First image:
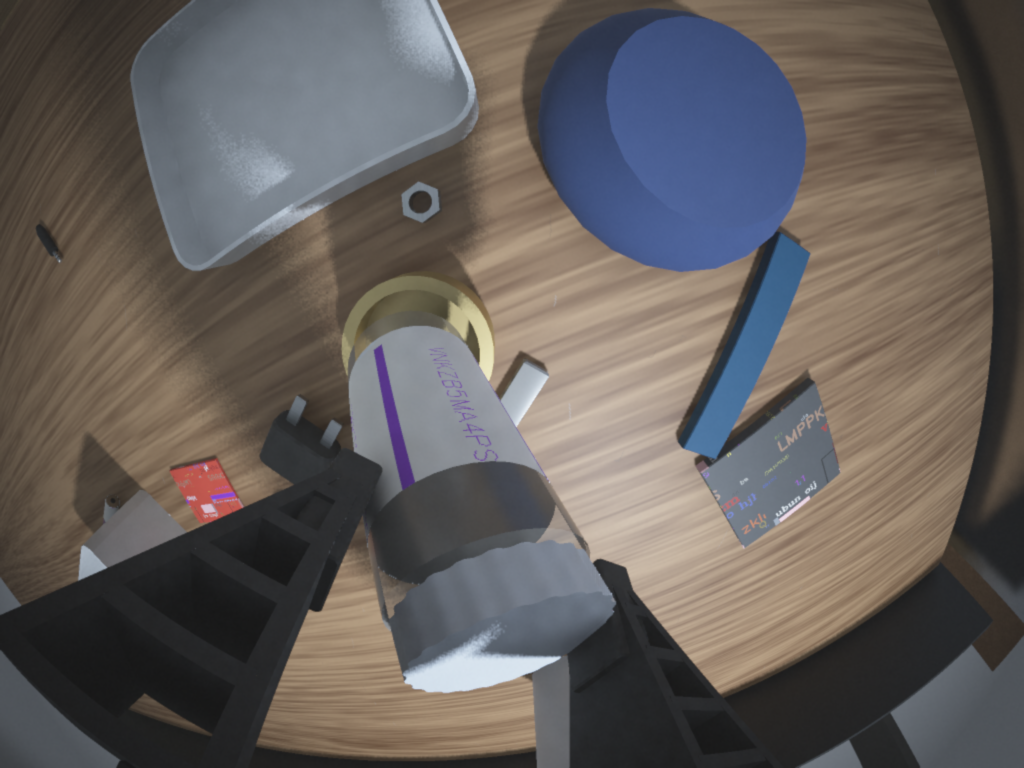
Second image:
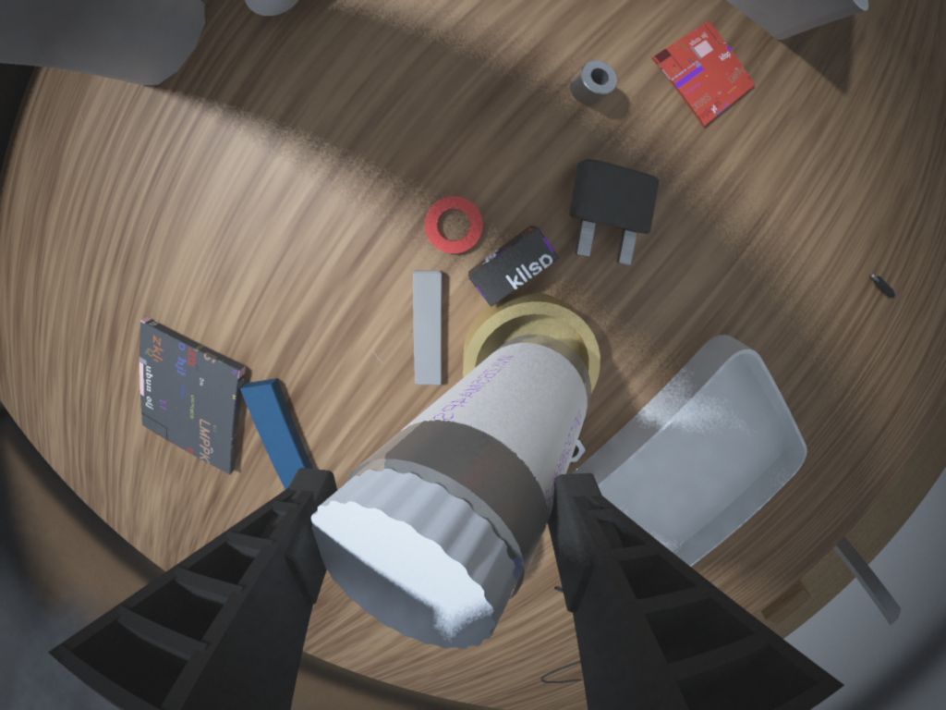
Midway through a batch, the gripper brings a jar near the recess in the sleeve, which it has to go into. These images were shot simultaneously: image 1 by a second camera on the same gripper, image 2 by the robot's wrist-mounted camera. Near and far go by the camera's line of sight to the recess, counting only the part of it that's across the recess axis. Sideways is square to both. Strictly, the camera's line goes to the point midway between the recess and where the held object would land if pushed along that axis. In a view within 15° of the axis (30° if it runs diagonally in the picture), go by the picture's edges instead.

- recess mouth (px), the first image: (415, 354)
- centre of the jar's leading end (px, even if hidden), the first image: (408, 365)
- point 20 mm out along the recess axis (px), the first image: (404, 369)
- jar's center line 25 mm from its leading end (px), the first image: (419, 400)
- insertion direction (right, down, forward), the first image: [-0.02, -0.35, 0.94]
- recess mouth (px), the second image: (533, 370)
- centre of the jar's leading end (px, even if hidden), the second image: (538, 385)
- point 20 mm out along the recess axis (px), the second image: (540, 388)
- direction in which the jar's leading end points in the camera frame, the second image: [0.40, -0.30, 0.87]
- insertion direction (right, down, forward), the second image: [-0.01, -0.37, 0.93]
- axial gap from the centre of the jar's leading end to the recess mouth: 16 mm
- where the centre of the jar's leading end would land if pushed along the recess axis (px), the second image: (532, 371)
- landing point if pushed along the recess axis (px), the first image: (415, 354)
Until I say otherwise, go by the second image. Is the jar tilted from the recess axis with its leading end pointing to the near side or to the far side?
far side
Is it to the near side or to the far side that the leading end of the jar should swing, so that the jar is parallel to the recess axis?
near side
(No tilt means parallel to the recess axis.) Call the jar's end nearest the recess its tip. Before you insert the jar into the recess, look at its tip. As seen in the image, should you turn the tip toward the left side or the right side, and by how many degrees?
The left side, 21 degrees
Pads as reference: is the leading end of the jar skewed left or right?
right
